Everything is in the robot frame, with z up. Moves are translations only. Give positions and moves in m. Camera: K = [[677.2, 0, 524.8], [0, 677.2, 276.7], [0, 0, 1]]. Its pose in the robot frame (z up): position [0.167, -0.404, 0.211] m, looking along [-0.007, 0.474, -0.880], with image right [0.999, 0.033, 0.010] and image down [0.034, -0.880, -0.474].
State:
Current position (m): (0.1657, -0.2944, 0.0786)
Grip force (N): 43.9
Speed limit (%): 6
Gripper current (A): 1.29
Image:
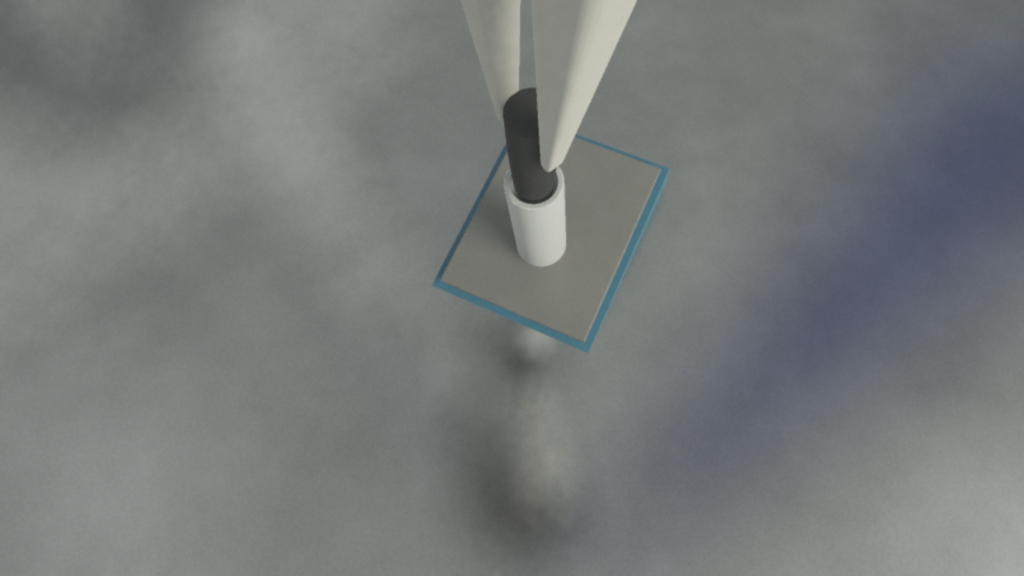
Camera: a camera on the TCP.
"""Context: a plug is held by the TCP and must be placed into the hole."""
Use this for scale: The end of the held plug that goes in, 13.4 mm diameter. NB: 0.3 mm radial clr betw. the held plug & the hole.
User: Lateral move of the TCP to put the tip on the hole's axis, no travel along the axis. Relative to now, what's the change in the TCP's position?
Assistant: (-0.0002, 0.0017, 0.0003)

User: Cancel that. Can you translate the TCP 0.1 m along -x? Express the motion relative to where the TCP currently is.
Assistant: (-0.1000, 0.0000, 0.0000)
